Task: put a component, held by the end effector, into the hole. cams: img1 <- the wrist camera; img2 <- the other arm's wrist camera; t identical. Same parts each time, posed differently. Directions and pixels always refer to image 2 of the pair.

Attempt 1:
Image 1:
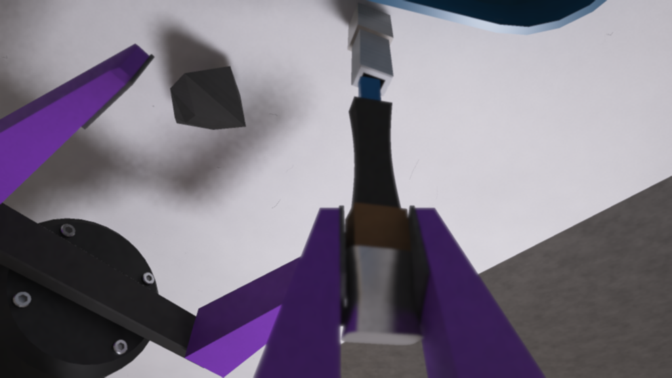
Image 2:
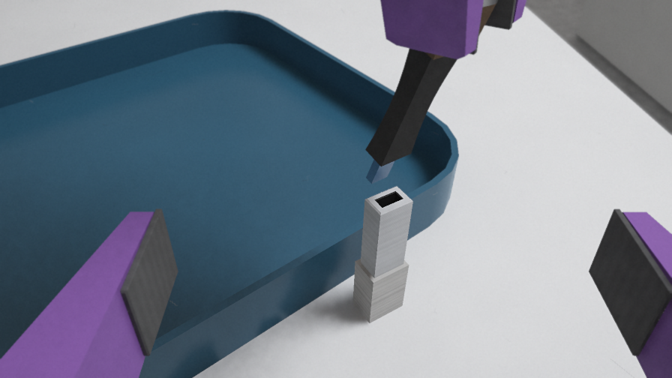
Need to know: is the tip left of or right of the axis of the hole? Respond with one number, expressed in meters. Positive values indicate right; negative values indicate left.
-0.004
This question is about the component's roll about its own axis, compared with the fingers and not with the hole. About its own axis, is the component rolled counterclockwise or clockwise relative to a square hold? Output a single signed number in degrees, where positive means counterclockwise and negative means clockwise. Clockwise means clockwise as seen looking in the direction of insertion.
-12.8
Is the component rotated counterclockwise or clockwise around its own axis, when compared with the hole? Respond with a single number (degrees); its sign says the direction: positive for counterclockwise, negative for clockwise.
7.0
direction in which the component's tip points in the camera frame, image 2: [-0.25, 0.63, 0.74]
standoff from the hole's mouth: 0.006 m

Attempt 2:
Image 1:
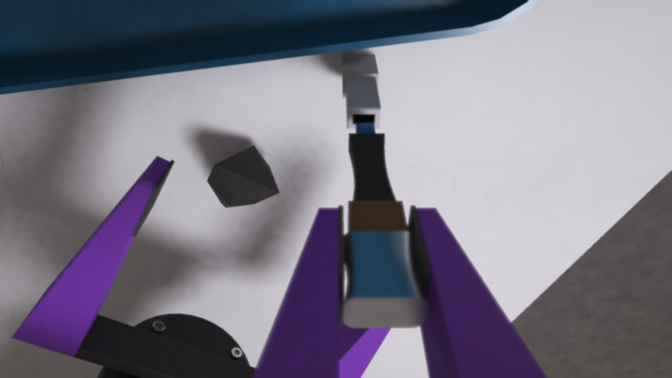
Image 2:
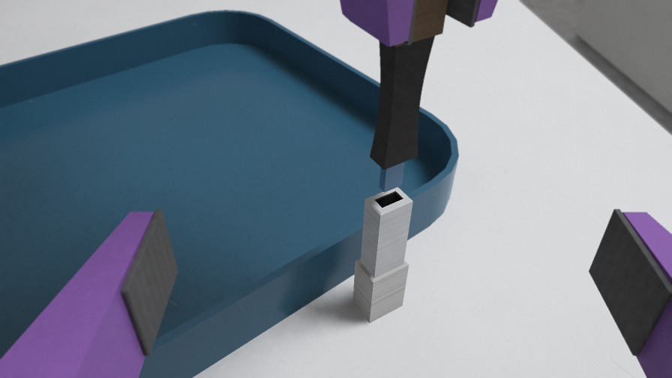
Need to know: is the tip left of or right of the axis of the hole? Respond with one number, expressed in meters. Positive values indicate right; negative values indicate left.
0.000
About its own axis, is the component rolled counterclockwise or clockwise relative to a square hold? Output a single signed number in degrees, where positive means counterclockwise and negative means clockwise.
0.0
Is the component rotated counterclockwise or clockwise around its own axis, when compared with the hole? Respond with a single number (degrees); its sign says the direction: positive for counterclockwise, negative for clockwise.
0.0
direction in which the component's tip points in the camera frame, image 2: [-0.02, 0.75, 0.66]
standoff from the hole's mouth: 0.004 m

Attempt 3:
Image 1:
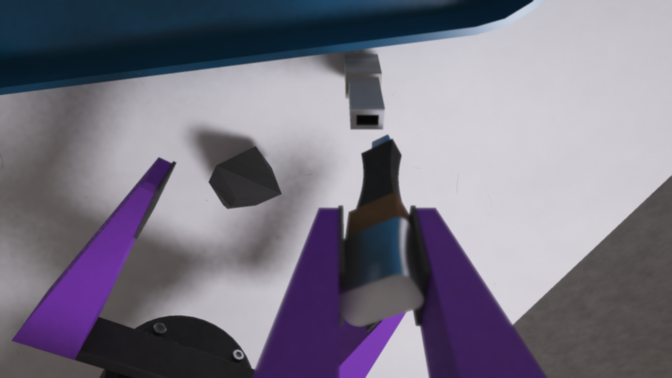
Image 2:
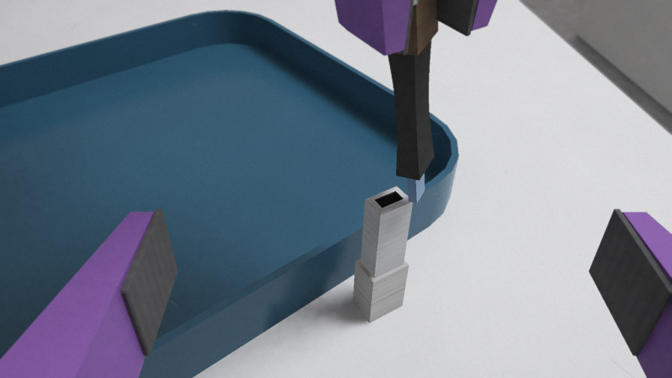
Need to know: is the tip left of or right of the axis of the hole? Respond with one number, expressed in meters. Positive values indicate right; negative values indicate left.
0.007
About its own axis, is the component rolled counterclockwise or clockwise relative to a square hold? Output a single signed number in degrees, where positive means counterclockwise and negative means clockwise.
30.2
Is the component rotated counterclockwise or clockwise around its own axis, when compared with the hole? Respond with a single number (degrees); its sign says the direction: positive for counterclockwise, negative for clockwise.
30.5
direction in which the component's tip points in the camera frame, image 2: [0.13, 0.78, 0.62]
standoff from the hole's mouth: 0.003 m

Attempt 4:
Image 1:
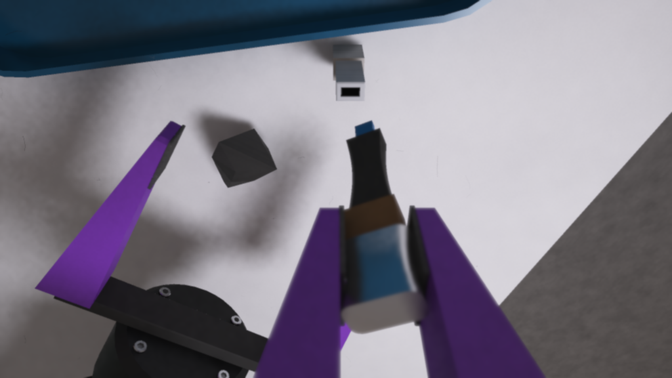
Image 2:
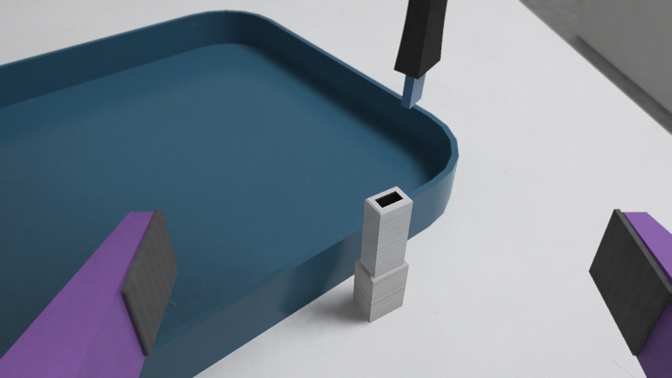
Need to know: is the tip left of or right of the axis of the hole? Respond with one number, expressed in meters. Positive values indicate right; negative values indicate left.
0.002
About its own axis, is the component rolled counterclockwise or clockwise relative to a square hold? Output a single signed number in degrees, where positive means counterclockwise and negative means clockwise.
22.7
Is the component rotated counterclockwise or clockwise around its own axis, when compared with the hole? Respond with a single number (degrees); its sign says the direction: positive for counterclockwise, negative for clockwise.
22.7
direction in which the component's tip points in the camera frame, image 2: [-0.05, 0.72, 0.69]
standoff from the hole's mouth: 0.027 m
